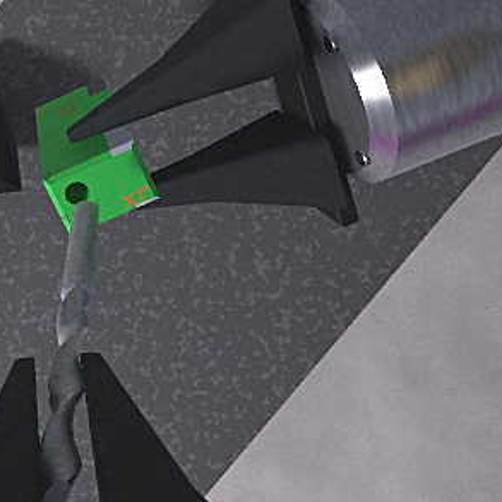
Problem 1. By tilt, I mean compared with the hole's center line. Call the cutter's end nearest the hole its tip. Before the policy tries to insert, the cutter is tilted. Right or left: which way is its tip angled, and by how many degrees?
Right, 9 degrees
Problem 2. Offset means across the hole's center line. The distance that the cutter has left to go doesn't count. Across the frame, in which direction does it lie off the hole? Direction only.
right
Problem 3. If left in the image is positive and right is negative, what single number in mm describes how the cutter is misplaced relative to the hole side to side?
-1 mm
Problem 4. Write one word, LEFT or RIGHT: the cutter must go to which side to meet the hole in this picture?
LEFT
